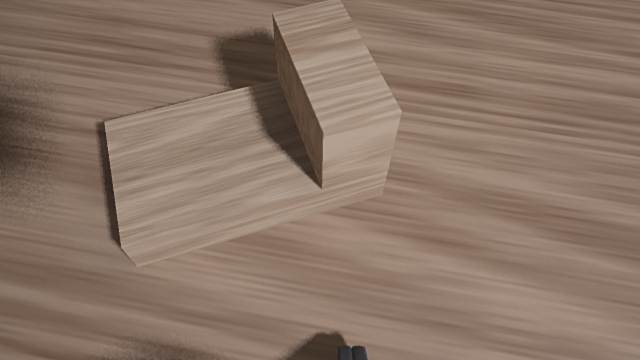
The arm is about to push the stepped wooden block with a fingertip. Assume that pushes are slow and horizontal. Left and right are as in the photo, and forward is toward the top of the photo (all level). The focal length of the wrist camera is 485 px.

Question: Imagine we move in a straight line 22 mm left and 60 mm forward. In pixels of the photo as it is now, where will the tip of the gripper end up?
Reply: [284, 181]

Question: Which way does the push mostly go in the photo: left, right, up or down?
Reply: up

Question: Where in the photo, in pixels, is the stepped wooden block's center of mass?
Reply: [272, 137]

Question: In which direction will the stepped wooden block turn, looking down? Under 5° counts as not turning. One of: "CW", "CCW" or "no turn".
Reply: no turn

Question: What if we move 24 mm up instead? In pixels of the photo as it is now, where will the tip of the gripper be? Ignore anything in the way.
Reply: [357, 332]
